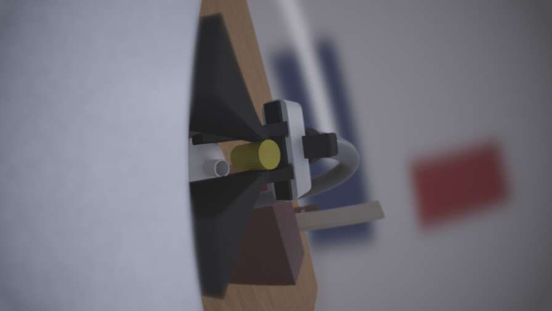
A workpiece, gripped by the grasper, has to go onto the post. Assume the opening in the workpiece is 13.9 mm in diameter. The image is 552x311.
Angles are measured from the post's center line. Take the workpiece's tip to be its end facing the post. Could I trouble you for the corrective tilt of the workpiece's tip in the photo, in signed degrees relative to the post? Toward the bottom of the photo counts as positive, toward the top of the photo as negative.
-4°
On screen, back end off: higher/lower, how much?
Higher, 4°
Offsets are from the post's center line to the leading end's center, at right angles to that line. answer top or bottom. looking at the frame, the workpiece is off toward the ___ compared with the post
top
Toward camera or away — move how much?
12.3 mm toward the camera.
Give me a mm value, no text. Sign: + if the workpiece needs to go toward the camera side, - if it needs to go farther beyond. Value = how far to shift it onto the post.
12.3
